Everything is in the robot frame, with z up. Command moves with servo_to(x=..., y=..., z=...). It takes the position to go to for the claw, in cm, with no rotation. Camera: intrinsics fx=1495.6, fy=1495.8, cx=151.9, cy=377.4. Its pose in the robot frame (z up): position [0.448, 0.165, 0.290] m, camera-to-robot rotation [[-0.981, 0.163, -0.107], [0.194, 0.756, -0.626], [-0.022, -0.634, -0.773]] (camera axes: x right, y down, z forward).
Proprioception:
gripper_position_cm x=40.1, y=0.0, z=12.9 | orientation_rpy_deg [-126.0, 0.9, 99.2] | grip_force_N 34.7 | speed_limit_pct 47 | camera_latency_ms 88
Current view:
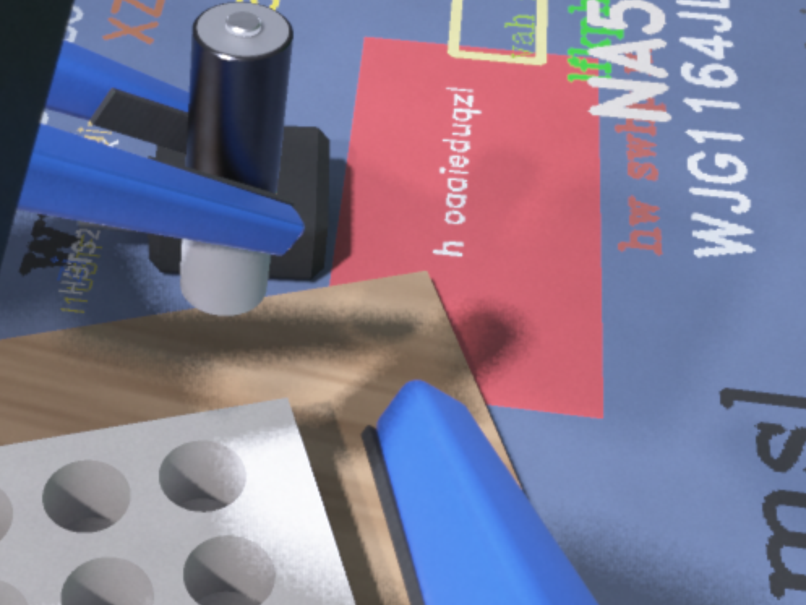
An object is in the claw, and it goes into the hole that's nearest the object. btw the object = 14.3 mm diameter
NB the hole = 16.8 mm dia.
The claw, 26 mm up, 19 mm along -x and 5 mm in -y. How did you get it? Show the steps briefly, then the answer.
Now at x=40.1, y=0.0, z=12.9
Move by x=-1.9, y=-0.5, z=2.6
x: 40.1 - 1.9 = 38.2
y: 0.0 - 0.5 = -0.5
z: 12.9 + 2.6 = 15.5
=> servo_to(x=38.2, y=-0.5, z=15.5)
